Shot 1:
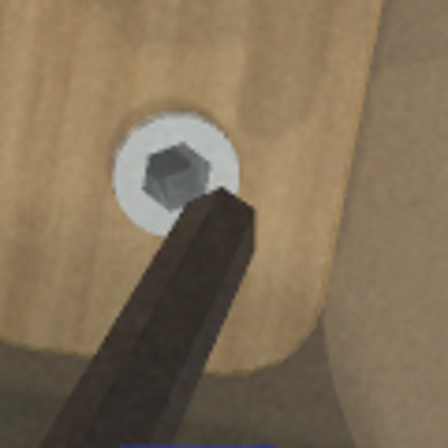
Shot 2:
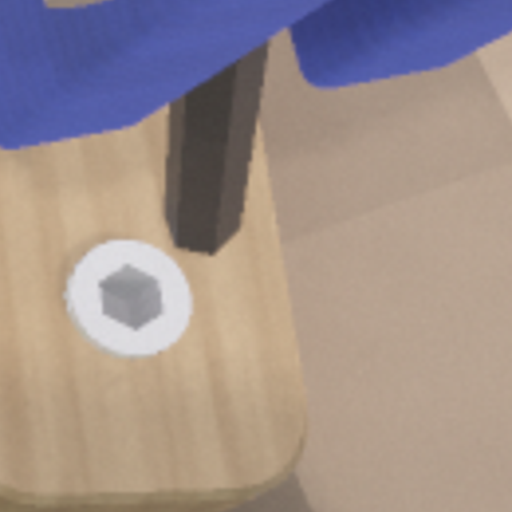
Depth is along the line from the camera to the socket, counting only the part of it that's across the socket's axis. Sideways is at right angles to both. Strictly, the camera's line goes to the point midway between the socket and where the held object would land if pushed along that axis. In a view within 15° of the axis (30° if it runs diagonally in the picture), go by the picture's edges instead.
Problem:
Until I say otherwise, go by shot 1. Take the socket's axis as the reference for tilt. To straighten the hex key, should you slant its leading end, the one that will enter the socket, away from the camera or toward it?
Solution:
toward

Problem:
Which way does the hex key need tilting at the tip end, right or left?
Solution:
Left

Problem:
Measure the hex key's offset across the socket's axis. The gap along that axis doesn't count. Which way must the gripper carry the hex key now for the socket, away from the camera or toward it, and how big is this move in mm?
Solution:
Away from the camera, 1.4 mm.

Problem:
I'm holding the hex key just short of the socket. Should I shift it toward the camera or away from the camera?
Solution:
I should shift it away from the camera.

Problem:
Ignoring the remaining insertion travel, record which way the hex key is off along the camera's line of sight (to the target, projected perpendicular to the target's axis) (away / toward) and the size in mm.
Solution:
Toward, 1.4 mm

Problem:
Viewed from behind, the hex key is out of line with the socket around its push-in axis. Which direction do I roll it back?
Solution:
Clockwise

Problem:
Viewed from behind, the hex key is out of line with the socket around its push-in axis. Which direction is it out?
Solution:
Counterclockwise

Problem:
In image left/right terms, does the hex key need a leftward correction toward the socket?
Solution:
Yes

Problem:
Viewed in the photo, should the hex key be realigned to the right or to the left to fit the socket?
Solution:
Left

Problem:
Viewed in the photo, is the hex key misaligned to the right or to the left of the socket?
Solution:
Right
